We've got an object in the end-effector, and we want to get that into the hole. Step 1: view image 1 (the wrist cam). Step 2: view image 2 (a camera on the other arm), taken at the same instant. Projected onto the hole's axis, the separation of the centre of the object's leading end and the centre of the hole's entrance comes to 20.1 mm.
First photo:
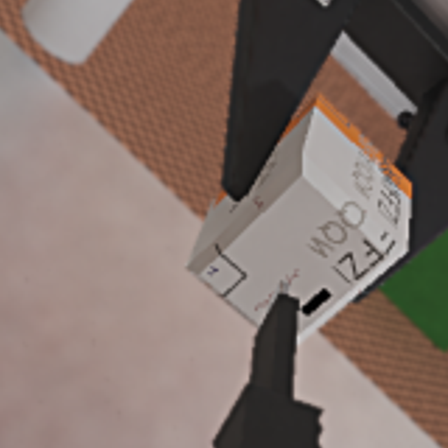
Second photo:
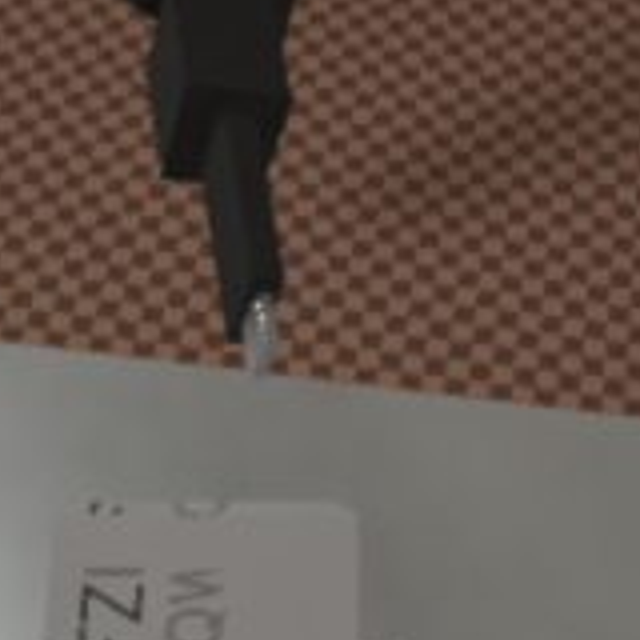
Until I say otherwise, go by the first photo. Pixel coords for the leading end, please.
[278, 294]
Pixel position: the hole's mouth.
[315, 302]
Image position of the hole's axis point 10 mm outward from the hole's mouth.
[310, 331]
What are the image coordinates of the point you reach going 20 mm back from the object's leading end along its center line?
[270, 380]
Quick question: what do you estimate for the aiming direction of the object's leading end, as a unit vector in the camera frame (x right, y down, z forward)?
[0.01, -0.75, 0.67]
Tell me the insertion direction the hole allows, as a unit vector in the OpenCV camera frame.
[0.07, -0.62, 0.78]
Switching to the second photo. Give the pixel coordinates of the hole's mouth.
[140, 576]
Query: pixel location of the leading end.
[264, 360]
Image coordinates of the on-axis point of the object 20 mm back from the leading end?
[237, 205]
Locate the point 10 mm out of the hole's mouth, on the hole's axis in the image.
[145, 484]
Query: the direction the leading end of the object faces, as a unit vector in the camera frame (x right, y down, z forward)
[0.16, 0.88, -0.45]
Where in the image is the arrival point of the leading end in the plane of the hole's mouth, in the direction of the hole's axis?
[260, 548]
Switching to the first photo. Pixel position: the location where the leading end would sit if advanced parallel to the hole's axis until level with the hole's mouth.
[292, 237]
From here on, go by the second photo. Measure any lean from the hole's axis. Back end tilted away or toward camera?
away
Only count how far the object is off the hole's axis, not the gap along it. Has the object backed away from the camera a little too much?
No
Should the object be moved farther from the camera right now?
Yes
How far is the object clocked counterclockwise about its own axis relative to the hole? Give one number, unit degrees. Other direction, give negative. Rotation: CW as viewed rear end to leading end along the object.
17.9
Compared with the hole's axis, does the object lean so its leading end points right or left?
right
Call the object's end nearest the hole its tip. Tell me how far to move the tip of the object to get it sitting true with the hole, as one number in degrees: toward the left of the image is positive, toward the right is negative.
8.9°
